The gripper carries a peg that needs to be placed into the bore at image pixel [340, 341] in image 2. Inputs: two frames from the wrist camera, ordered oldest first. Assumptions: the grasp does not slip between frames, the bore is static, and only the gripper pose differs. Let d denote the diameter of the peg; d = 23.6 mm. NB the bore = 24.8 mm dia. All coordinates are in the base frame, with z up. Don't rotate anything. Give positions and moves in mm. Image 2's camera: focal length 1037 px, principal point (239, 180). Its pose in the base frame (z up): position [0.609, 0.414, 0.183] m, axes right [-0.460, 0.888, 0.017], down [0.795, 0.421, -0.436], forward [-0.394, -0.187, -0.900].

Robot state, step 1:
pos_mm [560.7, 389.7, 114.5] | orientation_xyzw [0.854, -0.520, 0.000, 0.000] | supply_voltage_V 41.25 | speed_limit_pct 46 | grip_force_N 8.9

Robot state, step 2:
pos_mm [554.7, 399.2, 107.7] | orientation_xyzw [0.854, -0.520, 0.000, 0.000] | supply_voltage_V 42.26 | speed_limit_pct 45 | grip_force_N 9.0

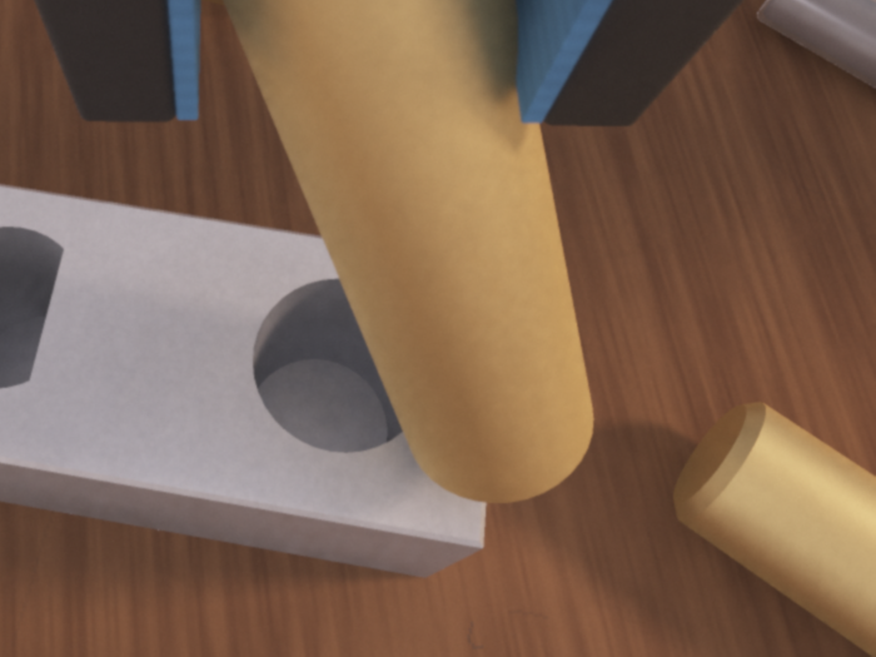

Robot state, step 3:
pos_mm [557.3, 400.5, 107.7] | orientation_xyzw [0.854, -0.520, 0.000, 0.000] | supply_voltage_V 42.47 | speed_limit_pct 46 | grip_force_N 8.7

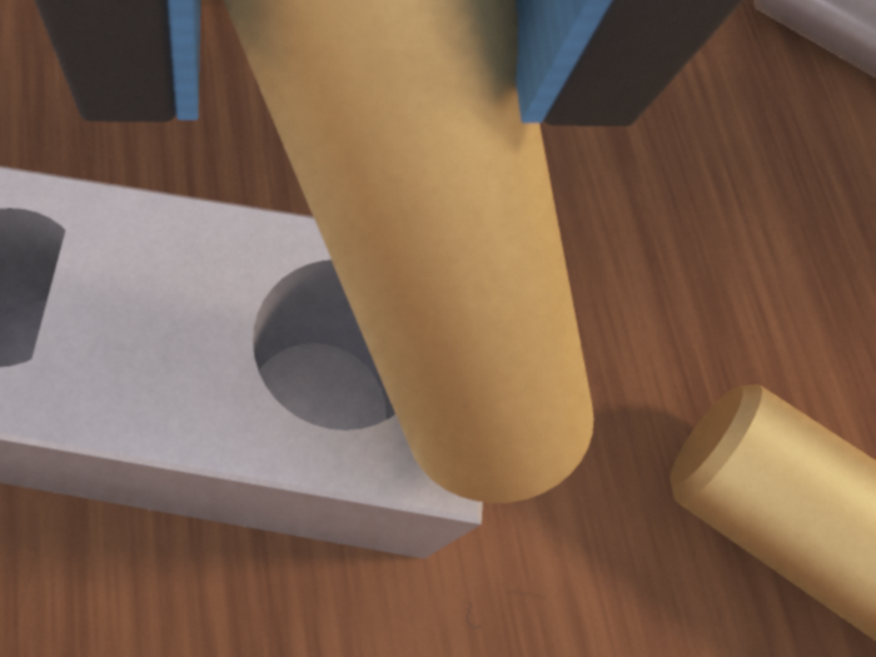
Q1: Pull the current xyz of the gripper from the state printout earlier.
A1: [557.3, 400.5, 107.7]
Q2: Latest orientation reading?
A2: [0.854, -0.520, 0.000, 0.000]
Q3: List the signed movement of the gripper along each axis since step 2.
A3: [2.6, 1.3, 0.0]
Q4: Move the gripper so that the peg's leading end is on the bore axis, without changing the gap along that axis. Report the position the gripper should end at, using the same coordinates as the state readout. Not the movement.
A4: [554.5, 377.2, 107.7]
